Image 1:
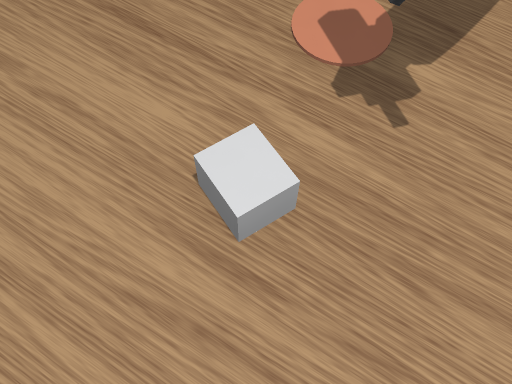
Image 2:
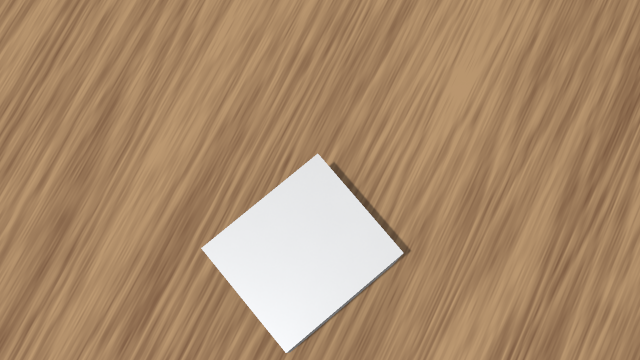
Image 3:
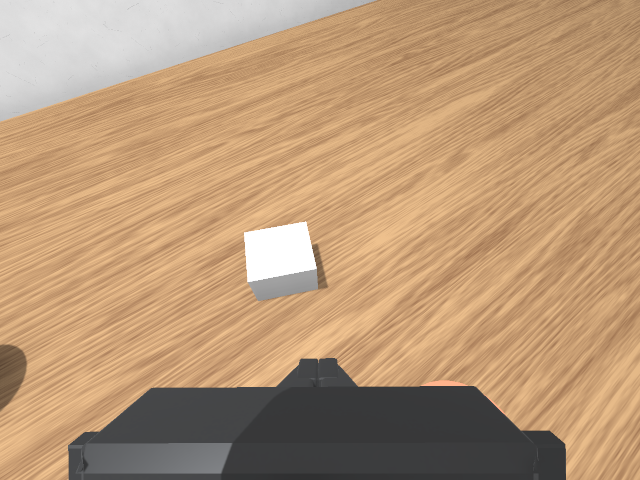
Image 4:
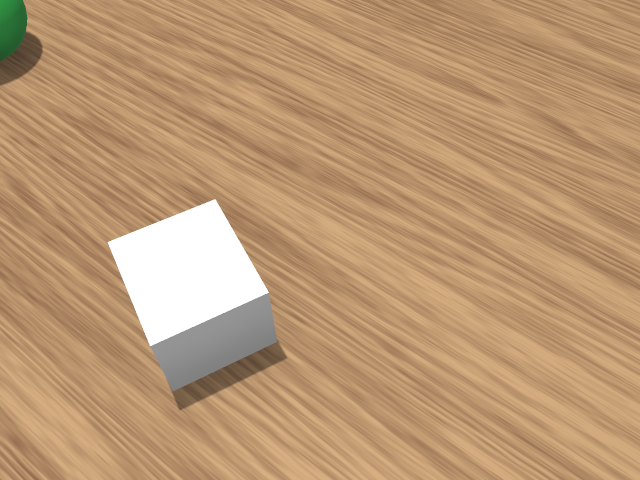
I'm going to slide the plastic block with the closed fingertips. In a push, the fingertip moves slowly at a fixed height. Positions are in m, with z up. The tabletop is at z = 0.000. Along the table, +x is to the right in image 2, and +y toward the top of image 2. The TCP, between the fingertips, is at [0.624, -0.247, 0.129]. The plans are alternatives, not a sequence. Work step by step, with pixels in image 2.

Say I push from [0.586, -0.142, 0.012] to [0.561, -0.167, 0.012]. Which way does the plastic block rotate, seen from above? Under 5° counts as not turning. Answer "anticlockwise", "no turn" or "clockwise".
Center of mass: [303, 256]
Path: [419, 208] to [361, 264]
Looking along the push, its line passes 0.019 m left of the center of mass.
Pushing on the left turns it clockwise.
Answer: clockwise

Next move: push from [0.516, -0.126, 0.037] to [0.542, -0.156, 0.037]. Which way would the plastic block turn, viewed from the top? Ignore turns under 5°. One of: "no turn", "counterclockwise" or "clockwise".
Center of mass: [303, 256]
Path: [256, 157] to [319, 231]
Looking along the push, its line passes 0.011 m left of the center of mass.
Pushing on the left turns it clockwise.
Answer: clockwise
